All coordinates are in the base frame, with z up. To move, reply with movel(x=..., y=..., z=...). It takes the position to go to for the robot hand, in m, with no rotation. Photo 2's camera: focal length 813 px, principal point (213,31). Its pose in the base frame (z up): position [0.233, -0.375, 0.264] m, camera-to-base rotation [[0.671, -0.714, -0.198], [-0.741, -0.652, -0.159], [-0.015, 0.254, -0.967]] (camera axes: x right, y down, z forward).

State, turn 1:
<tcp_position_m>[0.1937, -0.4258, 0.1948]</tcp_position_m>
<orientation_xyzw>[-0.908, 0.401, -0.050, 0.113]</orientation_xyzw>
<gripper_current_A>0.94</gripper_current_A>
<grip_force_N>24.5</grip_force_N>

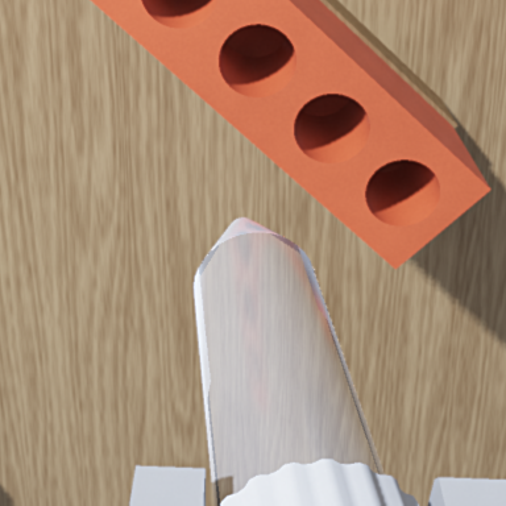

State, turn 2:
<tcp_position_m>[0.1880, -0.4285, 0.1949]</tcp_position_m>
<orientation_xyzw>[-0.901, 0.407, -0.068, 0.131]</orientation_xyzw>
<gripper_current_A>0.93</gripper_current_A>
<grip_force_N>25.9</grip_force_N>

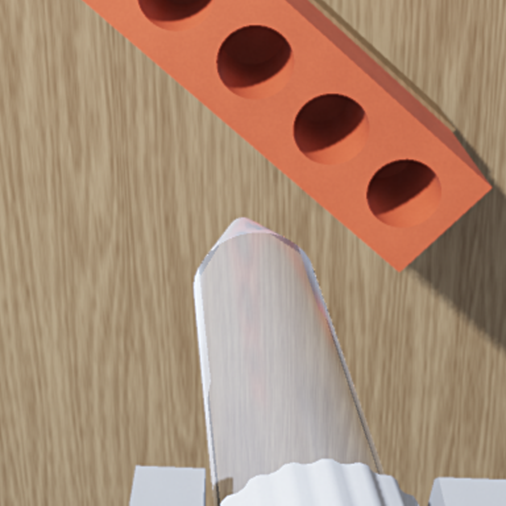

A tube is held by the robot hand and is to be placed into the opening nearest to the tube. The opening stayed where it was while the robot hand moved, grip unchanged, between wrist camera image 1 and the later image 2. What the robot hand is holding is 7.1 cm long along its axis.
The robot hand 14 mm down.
movel(x=0.1880, y=-0.4285, z=0.1809)

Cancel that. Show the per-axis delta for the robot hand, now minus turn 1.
[-0.0057, -0.0027, 0.0001]

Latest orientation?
[-0.901, 0.407, -0.068, 0.131]
